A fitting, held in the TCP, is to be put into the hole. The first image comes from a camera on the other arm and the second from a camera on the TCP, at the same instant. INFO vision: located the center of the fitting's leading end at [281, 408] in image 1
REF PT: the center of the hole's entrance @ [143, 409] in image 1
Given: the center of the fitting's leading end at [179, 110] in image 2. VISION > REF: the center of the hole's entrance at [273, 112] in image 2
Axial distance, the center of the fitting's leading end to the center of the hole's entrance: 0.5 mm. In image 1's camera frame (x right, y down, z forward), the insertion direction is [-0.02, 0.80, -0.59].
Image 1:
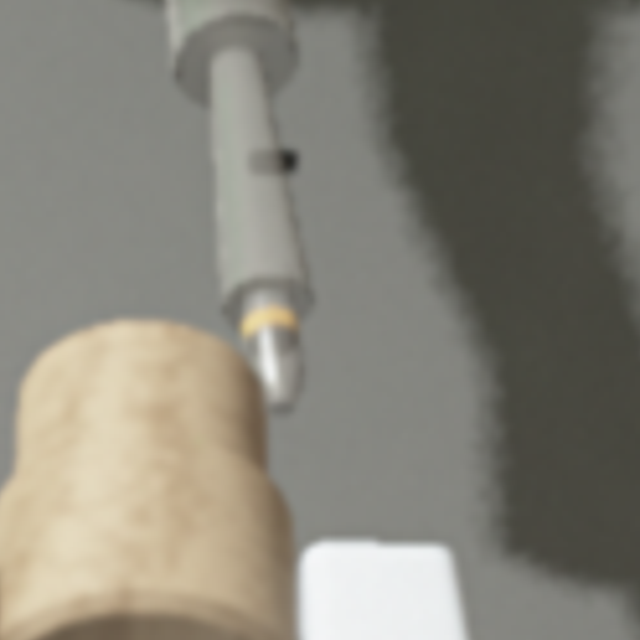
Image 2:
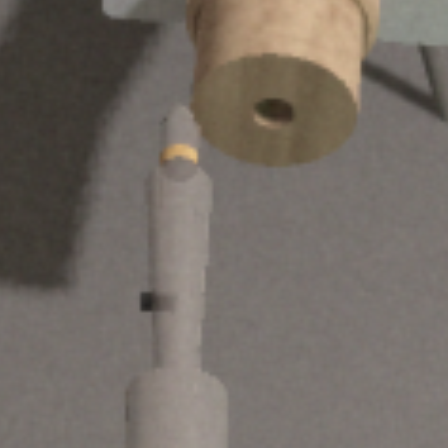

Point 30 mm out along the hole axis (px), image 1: [145, 112]
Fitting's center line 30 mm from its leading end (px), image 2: [176, 366]
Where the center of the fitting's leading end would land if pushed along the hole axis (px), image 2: [180, 105]
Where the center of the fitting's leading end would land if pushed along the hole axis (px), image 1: [281, 414]

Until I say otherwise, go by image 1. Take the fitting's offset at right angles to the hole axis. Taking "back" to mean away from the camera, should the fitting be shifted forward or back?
forward

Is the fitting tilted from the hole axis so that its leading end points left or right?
Right

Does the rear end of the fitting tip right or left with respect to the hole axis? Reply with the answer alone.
Left

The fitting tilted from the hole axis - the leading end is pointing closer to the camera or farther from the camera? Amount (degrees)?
Farther, 3°

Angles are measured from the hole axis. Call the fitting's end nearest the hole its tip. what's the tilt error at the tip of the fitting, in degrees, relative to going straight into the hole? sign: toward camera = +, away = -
-3°
